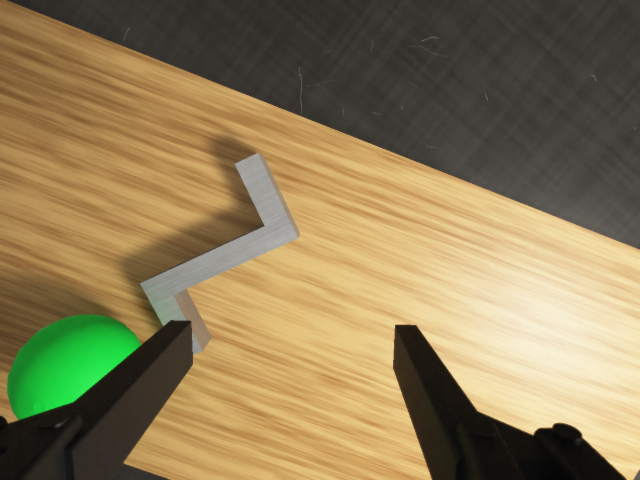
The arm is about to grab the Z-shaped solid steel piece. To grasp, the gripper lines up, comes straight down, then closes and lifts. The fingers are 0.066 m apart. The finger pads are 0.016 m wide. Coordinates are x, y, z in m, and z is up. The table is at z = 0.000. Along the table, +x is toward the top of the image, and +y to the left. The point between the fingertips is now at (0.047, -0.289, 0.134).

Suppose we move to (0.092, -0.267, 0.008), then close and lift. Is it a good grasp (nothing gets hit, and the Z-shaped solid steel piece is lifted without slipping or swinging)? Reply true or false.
true

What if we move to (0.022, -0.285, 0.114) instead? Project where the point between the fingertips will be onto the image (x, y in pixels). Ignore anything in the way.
(286, 381)

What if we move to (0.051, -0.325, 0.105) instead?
(388, 304)

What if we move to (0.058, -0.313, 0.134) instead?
(366, 313)

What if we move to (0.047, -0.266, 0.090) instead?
(247, 301)

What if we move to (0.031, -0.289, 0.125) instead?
(295, 374)

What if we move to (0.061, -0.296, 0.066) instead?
(318, 258)

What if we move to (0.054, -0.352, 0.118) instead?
(470, 309)

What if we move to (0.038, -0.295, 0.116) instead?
(313, 345)
